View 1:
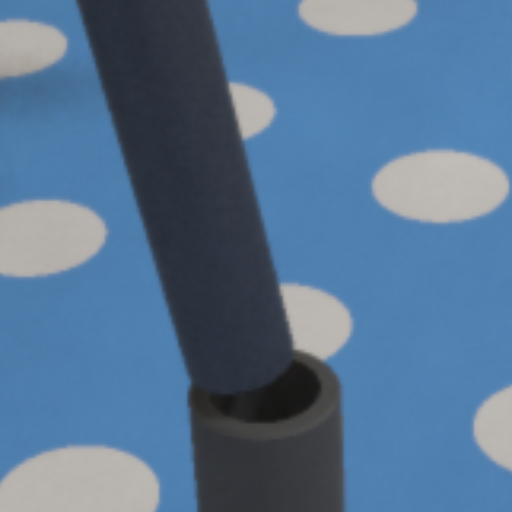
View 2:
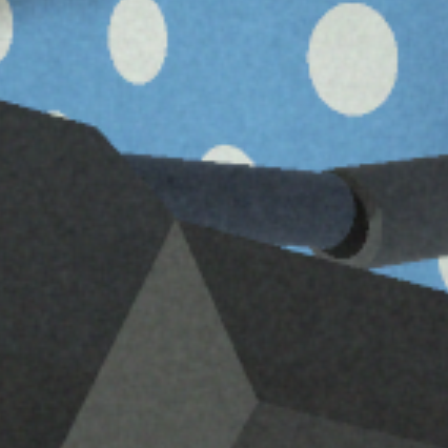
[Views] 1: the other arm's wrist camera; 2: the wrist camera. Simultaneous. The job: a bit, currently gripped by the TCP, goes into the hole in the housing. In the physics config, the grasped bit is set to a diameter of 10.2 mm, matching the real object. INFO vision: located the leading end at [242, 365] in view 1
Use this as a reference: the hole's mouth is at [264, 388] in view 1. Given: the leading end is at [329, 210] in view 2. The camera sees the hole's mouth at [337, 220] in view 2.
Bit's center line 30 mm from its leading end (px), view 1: [166, 89]
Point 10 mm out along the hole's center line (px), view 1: [259, 299]
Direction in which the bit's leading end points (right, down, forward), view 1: [0.18, 0.76, 0.63]
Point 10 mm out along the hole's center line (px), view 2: [281, 228]
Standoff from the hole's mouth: 2 mm
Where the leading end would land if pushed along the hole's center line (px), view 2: [342, 209]
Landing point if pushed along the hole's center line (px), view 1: [244, 386]
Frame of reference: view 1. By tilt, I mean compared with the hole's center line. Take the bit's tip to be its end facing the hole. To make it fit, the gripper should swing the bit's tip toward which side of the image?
Left
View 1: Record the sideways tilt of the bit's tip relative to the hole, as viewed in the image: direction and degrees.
Right, 9°
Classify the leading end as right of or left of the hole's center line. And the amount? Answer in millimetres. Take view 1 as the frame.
Left, 2 mm
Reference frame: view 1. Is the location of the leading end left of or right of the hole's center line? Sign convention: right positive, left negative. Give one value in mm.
-2
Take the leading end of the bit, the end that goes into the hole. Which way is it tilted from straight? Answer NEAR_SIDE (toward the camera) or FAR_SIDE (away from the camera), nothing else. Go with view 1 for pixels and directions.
FAR_SIDE
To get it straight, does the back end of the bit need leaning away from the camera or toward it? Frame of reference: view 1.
Away from the camera
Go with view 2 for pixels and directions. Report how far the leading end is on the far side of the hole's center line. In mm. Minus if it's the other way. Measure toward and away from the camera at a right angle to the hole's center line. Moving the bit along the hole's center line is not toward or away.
-1
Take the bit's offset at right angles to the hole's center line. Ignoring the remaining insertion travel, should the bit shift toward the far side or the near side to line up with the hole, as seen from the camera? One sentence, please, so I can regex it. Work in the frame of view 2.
It should shift toward the far side.
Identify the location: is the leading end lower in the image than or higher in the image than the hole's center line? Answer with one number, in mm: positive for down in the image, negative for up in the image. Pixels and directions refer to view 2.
-1
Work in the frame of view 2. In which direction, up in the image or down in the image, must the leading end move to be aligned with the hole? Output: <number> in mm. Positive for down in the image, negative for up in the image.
+1
